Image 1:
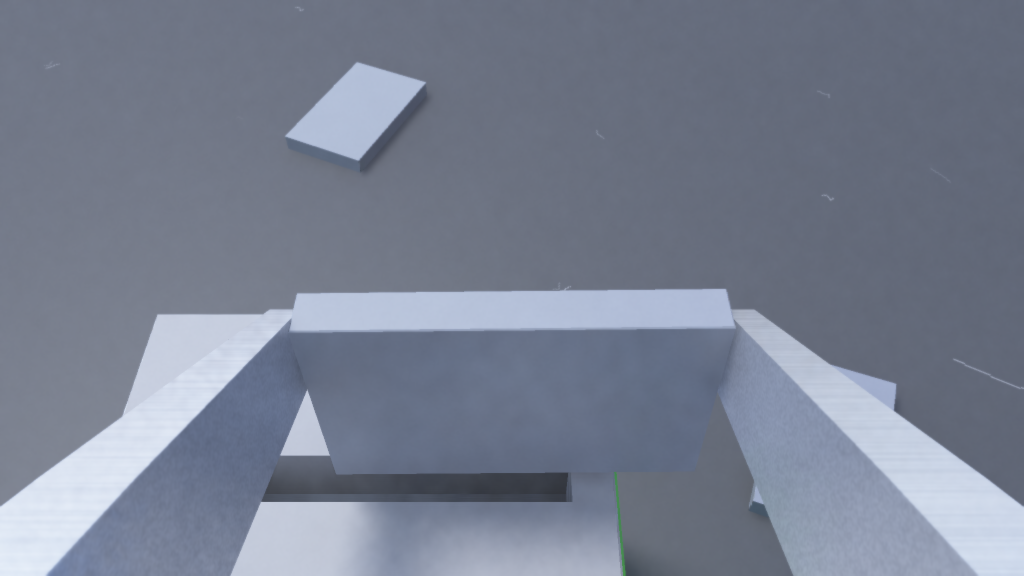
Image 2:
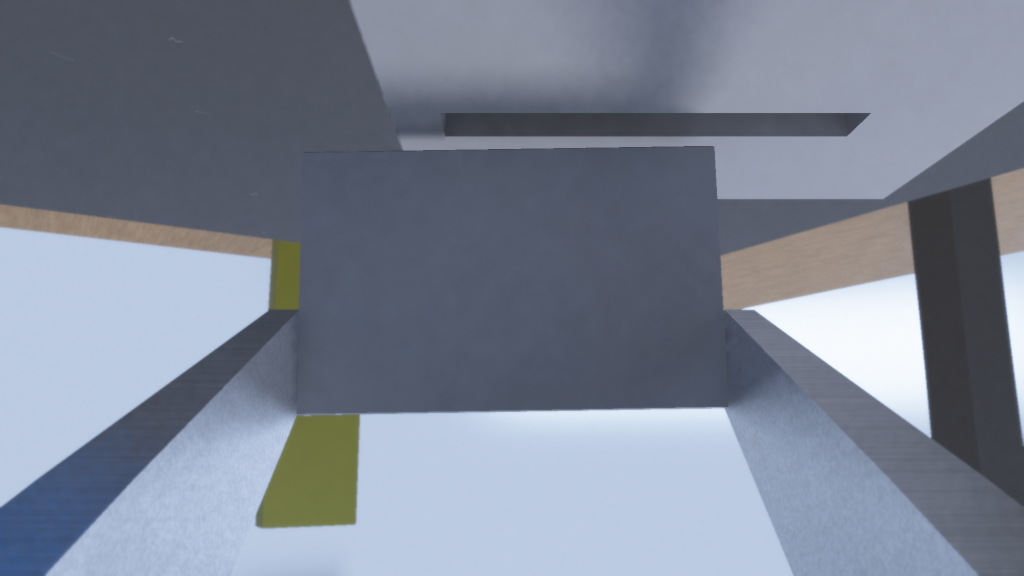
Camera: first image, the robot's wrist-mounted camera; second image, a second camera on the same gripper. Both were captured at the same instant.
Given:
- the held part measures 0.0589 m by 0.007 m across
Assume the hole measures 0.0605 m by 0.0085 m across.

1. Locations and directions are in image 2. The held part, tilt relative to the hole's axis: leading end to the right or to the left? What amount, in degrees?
0.7 degrees left
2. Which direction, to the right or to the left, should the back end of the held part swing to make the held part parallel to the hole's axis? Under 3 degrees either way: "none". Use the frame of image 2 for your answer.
none
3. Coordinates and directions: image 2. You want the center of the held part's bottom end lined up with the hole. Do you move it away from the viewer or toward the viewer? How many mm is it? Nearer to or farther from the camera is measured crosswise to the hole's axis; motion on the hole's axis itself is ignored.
0 mm
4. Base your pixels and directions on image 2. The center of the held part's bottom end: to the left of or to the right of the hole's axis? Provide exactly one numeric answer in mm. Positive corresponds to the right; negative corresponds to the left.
-21
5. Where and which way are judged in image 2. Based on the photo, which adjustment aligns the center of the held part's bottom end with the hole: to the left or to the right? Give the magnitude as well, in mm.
21 mm right
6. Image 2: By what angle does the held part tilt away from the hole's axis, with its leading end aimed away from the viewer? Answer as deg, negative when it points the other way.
-3.0
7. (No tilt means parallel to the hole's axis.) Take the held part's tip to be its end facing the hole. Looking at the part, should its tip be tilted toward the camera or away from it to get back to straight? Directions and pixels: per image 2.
away
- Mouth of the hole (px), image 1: (392, 478)
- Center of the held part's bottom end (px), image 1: (514, 455)
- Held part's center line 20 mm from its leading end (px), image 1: (513, 385)
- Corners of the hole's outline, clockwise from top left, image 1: (219, 455), (570, 455), (572, 501), (208, 501)
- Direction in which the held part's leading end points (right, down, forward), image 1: [0.02, 0.67, 0.74]
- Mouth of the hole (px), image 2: (650, 125)
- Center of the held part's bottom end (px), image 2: (508, 156)
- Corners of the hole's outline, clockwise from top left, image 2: (440, 113), (871, 113), (847, 136), (445, 136)
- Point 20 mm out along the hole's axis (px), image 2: (655, 258)
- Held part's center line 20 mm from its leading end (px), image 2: (510, 290)
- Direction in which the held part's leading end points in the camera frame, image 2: [-0.02, -0.99, 0.15]
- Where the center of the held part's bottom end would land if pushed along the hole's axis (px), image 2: (508, 131)
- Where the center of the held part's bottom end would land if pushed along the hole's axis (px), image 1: (514, 465)
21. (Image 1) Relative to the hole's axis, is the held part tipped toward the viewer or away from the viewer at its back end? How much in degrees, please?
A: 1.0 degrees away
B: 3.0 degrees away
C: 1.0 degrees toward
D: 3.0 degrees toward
B
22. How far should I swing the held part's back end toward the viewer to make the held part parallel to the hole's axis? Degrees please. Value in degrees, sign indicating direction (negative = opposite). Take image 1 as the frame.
3.0
